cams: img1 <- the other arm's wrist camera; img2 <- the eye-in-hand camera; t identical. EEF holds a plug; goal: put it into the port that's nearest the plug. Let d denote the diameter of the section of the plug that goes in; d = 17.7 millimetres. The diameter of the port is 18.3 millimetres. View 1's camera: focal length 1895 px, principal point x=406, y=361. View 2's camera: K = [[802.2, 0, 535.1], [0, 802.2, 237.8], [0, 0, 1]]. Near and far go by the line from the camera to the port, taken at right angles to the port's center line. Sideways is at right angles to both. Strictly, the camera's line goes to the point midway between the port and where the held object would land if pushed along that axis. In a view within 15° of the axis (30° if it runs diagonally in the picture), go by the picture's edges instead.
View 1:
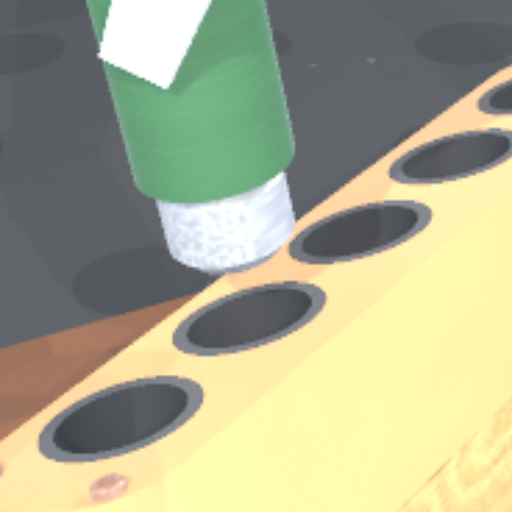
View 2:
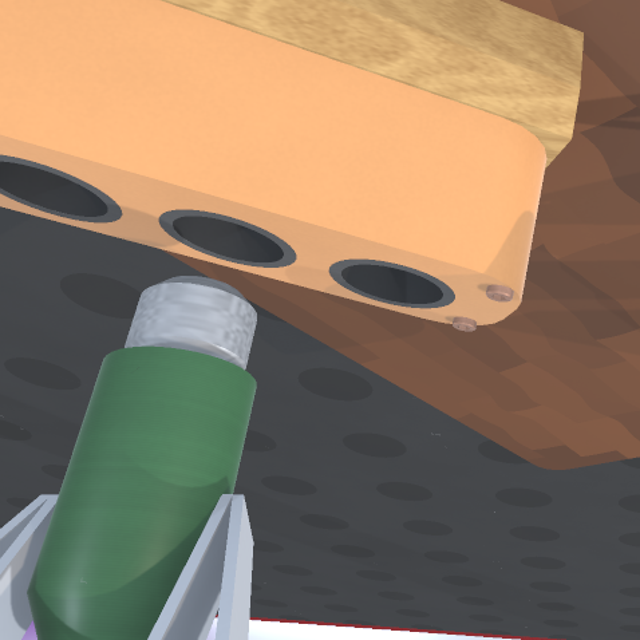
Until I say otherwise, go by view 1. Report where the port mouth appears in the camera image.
x=249, y=317

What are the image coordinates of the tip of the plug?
x=235, y=250

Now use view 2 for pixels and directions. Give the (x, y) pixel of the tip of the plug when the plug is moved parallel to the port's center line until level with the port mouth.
x=223, y=237

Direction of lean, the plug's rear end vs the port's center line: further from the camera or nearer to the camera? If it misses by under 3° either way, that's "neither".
Nearer

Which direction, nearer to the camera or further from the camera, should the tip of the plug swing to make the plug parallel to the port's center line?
Nearer

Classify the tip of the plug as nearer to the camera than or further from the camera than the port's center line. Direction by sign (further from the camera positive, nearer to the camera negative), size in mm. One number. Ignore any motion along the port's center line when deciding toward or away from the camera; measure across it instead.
-0.5

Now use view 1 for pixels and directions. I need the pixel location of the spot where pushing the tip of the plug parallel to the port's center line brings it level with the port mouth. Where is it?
x=256, y=315

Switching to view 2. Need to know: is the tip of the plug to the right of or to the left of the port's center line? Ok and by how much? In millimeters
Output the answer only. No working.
Left, 0.9 mm

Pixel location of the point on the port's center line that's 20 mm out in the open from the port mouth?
x=189, y=354

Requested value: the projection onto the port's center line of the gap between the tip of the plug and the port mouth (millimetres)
10.1 mm

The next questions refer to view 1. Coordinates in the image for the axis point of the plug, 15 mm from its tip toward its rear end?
x=213, y=155

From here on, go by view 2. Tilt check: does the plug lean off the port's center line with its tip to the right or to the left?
Left

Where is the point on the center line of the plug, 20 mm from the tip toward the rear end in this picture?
x=171, y=413

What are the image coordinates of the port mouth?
x=229, y=240

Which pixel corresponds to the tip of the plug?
x=204, y=293

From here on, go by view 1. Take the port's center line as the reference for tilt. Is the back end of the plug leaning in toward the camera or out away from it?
toward

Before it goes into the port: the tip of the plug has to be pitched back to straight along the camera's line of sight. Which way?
Toward the lens
